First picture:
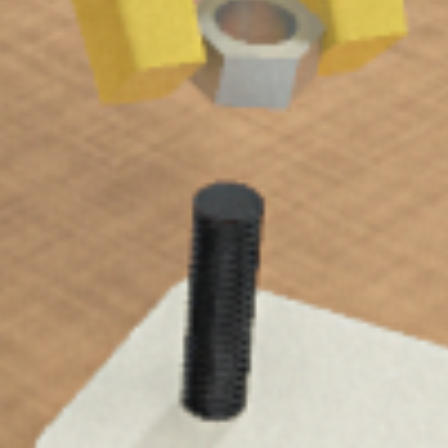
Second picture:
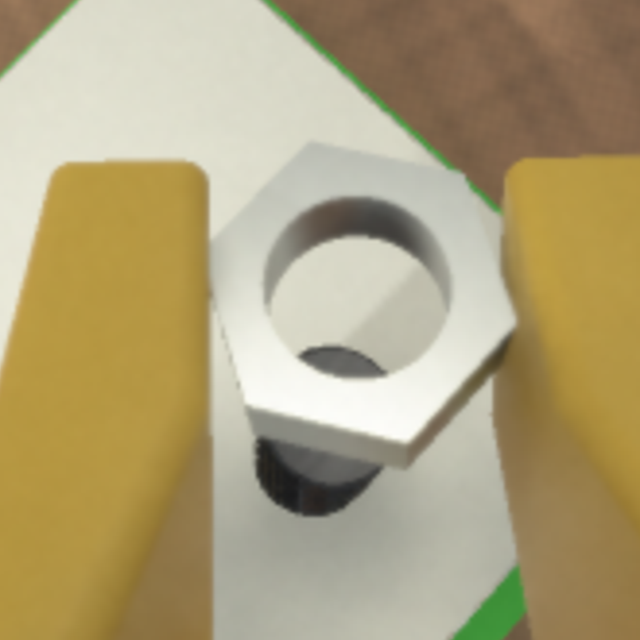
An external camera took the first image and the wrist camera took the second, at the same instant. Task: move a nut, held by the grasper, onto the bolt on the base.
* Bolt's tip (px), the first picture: [229, 199]
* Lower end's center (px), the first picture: [245, 73]
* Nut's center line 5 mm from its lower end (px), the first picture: [251, 43]
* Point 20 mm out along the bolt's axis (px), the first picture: [238, 76]
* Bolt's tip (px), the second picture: [332, 416]
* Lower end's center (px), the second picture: [357, 323]
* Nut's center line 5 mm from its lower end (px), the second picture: [357, 302]
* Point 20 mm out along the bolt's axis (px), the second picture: [349, 384]
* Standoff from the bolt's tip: 22.6 mm
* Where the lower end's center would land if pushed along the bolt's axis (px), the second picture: [338, 366]
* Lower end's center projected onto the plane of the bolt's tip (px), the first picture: [234, 212]
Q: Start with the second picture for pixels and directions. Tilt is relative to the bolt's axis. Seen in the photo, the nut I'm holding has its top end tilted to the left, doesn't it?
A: Yes
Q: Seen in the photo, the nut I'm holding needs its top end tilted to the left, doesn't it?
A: No
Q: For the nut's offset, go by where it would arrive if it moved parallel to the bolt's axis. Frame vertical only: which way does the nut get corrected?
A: Toward the bottom
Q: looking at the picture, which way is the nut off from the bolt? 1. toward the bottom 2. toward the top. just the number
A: 2
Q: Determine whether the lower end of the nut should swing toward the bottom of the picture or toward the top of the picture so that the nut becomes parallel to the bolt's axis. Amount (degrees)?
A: 6.7 degrees up
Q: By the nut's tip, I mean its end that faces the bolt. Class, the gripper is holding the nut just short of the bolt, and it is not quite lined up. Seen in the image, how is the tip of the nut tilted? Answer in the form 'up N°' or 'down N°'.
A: down 6.7°
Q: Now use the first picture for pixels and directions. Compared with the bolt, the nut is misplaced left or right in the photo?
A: Right
